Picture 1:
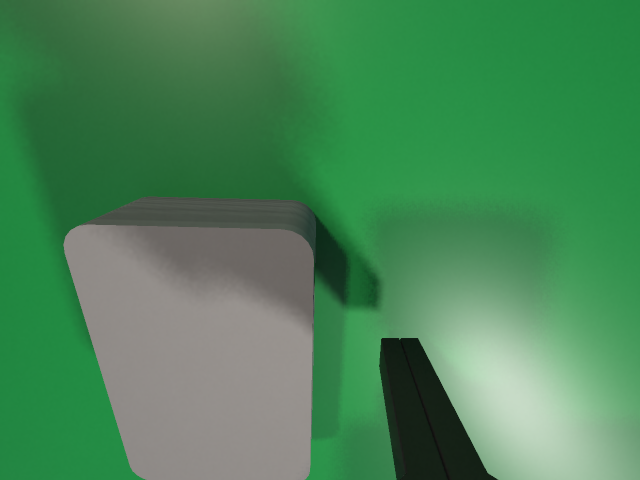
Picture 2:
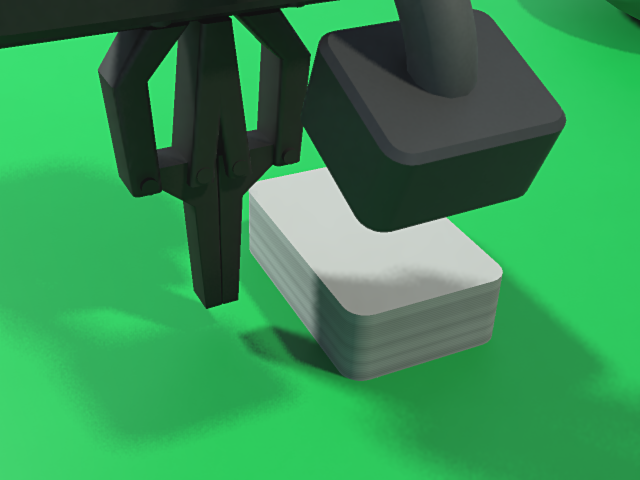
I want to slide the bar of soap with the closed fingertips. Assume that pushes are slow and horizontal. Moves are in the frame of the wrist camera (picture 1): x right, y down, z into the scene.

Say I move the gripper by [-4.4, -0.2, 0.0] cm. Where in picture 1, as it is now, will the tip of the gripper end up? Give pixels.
[242, 346]

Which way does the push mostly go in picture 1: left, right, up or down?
left

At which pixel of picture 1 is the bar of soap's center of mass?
[221, 346]

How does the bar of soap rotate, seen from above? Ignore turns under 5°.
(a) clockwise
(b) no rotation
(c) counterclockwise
b

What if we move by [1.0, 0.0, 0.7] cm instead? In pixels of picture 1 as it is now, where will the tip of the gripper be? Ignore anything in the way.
[423, 344]

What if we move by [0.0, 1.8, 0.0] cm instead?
[398, 415]

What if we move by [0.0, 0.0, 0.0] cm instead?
[398, 353]

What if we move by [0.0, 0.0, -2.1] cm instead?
[423, 388]
